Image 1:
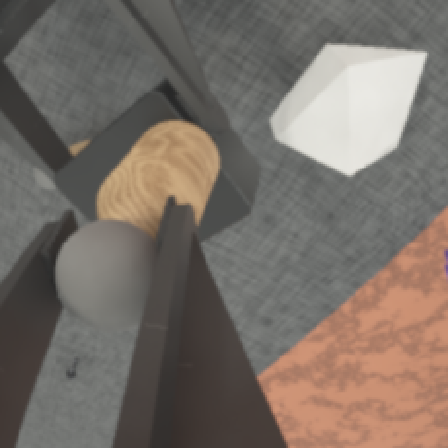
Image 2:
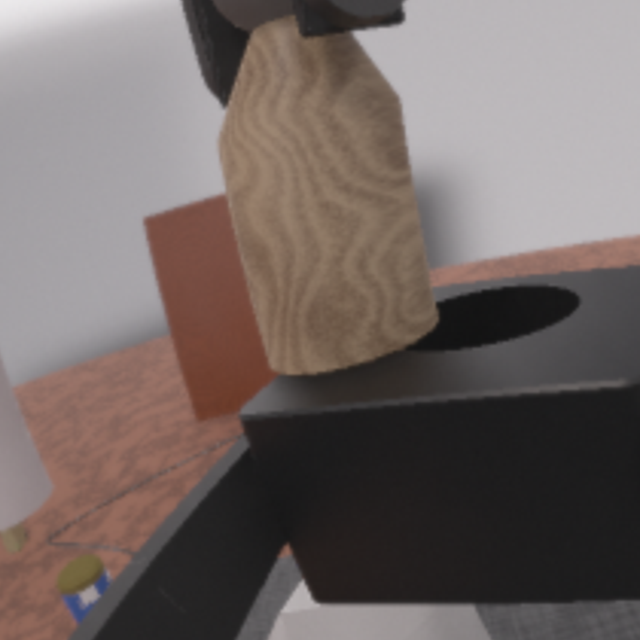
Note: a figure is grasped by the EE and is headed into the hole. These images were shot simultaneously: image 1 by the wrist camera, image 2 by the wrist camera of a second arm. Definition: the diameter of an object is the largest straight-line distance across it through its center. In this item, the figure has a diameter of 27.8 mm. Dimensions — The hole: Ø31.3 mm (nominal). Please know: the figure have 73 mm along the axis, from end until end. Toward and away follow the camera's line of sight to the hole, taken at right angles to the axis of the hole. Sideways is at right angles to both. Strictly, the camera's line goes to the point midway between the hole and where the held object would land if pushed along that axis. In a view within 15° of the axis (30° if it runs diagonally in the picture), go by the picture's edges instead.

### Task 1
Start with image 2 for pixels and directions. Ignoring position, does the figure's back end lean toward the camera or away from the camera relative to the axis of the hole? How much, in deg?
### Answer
0°
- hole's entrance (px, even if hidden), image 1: (152, 203)
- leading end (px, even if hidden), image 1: (178, 159)
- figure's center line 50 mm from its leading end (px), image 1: (126, 247)
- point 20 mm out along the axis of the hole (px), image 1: (134, 234)
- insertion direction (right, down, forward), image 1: [0.11, -0.59, 0.80]
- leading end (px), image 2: (353, 340)
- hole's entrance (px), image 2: (483, 314)
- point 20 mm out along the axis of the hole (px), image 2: (462, 190)
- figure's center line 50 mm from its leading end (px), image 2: (295, 21)
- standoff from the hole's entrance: 0.7 mm
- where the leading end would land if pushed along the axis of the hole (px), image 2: (354, 344)
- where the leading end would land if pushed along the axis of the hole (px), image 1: (178, 158)

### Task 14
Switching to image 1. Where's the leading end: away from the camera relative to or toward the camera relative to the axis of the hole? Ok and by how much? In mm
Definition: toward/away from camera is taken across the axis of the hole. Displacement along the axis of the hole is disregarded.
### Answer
toward, 21.0 mm

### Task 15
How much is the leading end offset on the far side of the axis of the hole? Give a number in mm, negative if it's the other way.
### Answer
-21.0
